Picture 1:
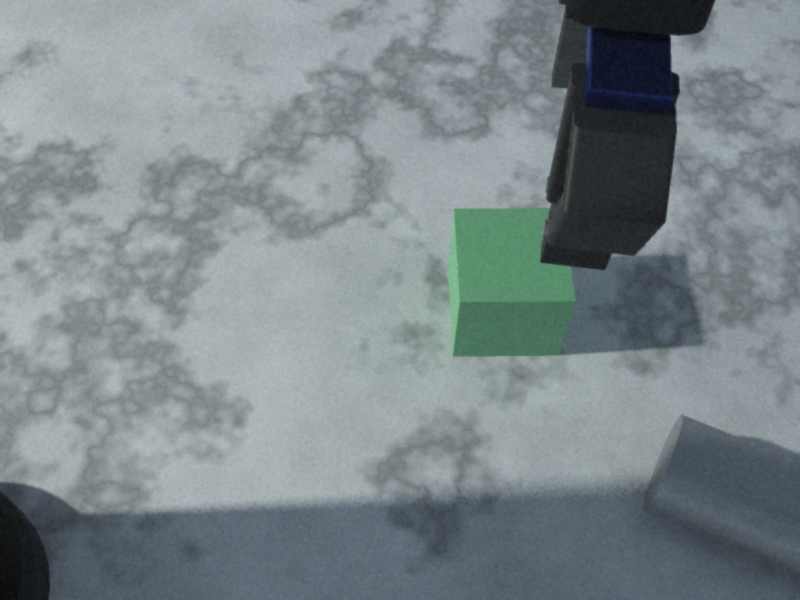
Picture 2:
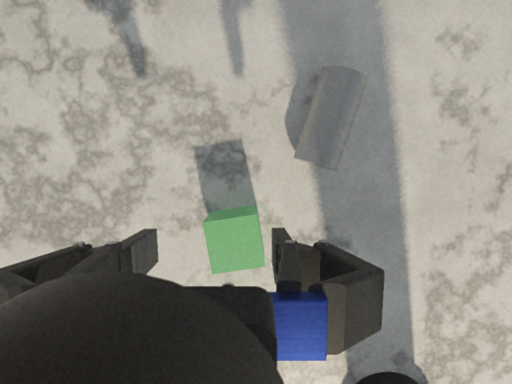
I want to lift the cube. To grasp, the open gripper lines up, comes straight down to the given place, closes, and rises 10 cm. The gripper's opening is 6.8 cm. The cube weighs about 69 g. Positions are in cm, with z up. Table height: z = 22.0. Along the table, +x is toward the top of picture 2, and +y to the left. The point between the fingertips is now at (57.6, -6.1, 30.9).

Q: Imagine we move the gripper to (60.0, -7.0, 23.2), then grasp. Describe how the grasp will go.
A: The fingers miss it, and close on air.

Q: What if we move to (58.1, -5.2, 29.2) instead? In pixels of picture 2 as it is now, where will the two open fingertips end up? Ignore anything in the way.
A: (154, 230) and (257, 229)

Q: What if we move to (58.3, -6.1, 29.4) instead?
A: (165, 228) and (270, 228)

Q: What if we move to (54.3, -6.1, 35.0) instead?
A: (129, 342) and (275, 341)
